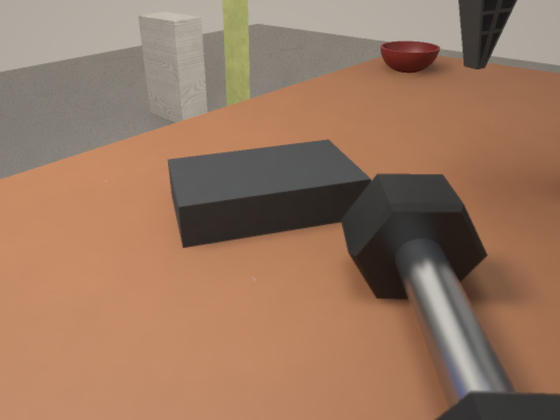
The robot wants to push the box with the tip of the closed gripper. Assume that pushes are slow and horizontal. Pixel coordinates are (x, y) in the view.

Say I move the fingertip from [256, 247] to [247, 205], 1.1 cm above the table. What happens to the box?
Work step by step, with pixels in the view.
In the view, it goes mostly up.
The center of mass is at [263, 187]. Projected to the push's height, it's at [263, 193].
The push's line passes left of the center of mass.
Pushing up, left of the center of mass, turns it clockwise.
Answer: It slides, and turns clockwise by about 10° (seen from above).
